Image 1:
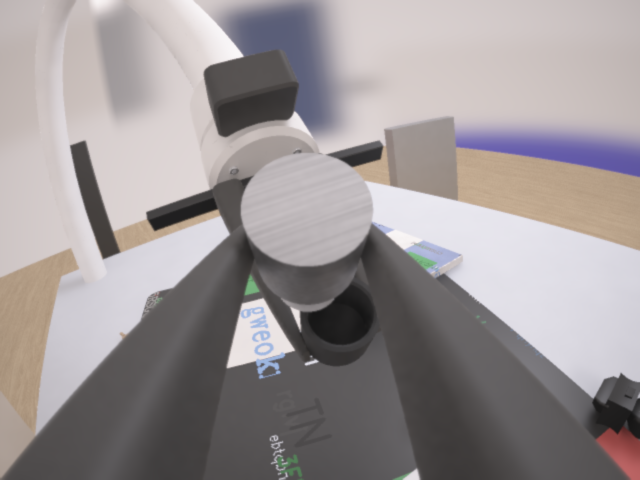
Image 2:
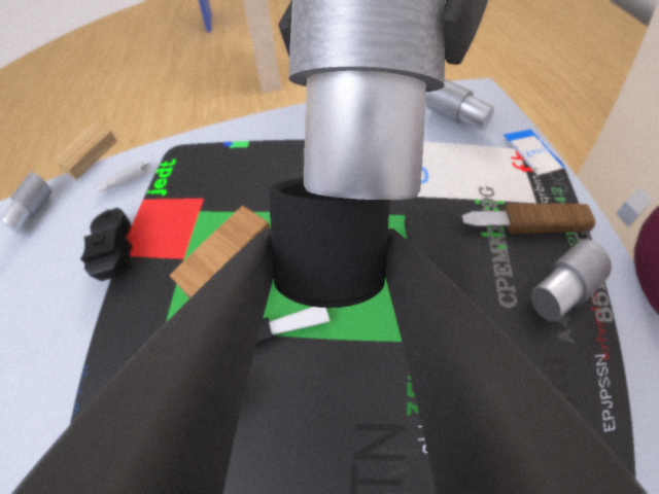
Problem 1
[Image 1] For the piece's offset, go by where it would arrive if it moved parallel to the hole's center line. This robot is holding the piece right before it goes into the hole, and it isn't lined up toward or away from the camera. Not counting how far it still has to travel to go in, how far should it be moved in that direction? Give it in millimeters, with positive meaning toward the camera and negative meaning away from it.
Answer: +10 mm
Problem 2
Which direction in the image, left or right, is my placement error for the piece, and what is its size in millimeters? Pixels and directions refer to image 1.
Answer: Left, 13 mm
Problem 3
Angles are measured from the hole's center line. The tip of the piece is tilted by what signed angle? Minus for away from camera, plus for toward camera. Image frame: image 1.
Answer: -5.3°
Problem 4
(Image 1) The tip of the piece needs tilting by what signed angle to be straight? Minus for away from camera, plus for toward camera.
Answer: +5.3°
